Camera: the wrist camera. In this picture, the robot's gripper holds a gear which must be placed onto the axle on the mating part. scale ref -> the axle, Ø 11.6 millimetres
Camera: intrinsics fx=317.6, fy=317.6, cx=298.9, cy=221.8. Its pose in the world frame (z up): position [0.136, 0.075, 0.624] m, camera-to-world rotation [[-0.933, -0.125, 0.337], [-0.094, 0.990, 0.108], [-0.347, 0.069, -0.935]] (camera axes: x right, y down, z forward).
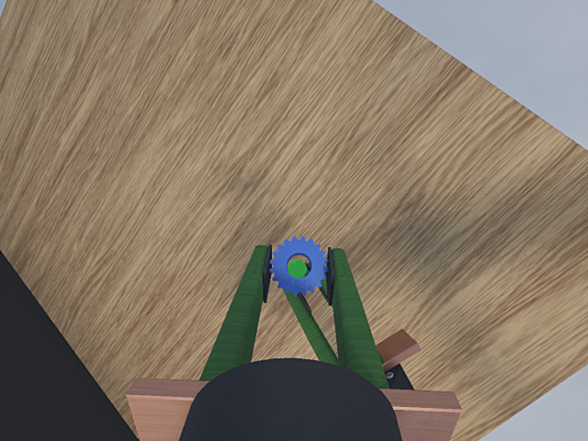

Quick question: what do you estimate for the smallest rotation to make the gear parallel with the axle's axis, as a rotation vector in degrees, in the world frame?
[0, 2, 1]
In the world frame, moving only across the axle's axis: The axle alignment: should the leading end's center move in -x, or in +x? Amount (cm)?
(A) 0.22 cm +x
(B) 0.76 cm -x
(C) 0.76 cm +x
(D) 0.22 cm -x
A
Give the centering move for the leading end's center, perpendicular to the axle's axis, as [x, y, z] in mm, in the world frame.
[2.2, 0.1, 0.7]
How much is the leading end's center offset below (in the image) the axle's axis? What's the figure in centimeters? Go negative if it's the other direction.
+0.02
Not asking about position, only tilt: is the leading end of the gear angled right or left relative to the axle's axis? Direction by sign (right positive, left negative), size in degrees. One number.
-2
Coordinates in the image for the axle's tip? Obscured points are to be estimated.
(296, 268)
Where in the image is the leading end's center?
(299, 266)
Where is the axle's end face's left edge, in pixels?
(287, 268)
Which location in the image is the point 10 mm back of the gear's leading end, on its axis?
(299, 265)
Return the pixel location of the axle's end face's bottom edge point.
(296, 278)
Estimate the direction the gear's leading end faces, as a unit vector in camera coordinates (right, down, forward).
[0.00, 0.19, 0.98]
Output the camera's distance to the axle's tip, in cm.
19.4 cm
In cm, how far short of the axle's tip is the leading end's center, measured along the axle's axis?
Can't tell exactly when looking along the axis: probably 1.00 to 3.00 cm. A side view would settle it.
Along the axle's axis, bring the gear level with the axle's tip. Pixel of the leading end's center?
(300, 269)
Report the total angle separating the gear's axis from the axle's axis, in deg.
2 degrees
